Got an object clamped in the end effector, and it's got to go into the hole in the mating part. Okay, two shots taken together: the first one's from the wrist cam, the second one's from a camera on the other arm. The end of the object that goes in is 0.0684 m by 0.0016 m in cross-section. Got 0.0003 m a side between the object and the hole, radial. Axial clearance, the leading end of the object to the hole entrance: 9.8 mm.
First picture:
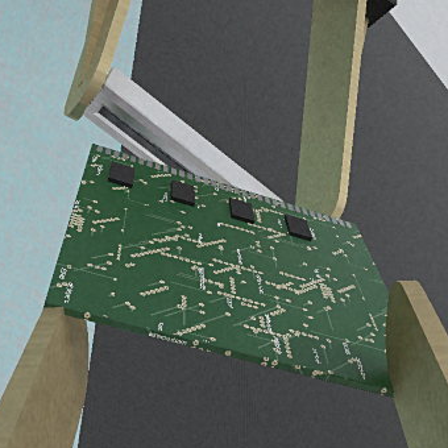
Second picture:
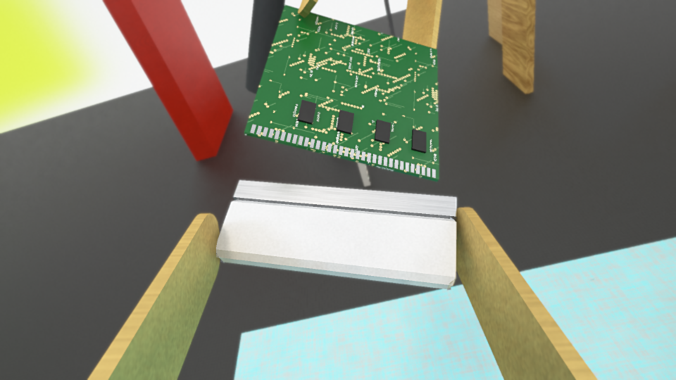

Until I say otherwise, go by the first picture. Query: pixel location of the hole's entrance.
x=208, y=193
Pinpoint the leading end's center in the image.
x=228, y=187
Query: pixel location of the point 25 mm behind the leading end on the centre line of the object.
x=235, y=234
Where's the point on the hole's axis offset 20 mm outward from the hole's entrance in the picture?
x=207, y=226
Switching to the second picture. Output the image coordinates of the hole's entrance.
x=343, y=194
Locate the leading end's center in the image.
x=344, y=158
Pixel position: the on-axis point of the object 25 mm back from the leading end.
x=352, y=104
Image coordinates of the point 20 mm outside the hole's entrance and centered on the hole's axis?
x=351, y=148
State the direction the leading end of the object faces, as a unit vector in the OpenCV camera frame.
[-0.12, 0.85, -0.52]
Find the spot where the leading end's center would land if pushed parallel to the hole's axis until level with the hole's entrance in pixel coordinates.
x=339, y=181
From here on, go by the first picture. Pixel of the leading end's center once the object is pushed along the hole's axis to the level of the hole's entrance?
x=227, y=173
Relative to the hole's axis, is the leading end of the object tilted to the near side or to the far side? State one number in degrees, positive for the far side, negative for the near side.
-1
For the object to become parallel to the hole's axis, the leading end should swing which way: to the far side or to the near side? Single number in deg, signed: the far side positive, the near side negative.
+1
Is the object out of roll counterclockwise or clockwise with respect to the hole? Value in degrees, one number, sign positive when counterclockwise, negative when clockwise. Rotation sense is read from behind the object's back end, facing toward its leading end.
+21
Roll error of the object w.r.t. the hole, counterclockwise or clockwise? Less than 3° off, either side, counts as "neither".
counterclockwise
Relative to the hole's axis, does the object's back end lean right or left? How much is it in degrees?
right, 3°
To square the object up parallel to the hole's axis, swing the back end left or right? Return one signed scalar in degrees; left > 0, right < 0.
+3
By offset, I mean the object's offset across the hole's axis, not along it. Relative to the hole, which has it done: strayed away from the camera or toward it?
toward
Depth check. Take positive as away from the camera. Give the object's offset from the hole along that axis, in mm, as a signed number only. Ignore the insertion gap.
-5.5
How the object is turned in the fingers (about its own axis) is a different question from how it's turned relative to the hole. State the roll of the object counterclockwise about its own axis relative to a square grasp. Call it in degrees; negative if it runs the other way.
-21
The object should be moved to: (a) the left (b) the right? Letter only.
a
